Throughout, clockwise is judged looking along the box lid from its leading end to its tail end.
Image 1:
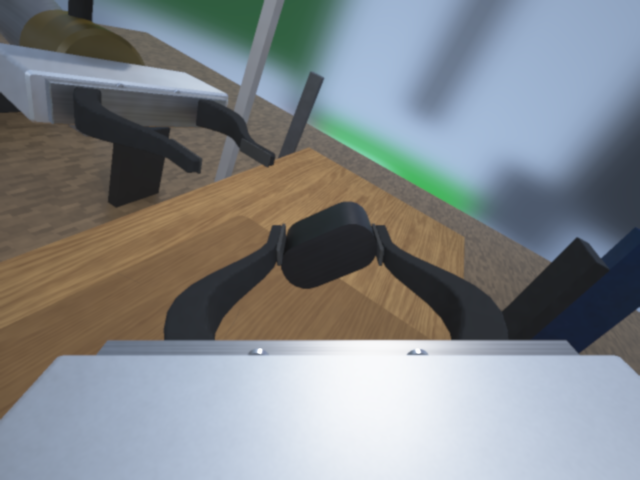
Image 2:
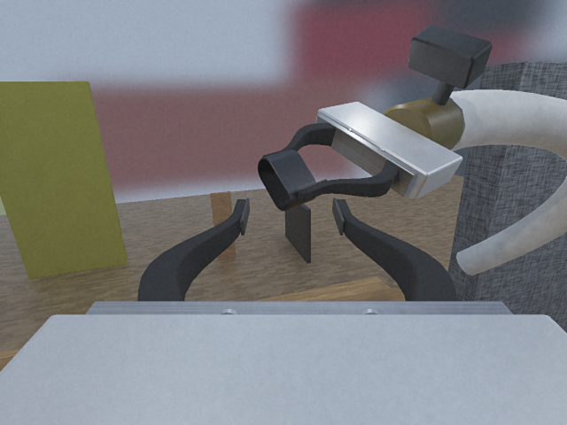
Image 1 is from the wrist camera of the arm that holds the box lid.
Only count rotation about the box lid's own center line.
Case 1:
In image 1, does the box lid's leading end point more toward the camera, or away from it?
Away
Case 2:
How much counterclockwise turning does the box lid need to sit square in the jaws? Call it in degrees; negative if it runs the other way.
26
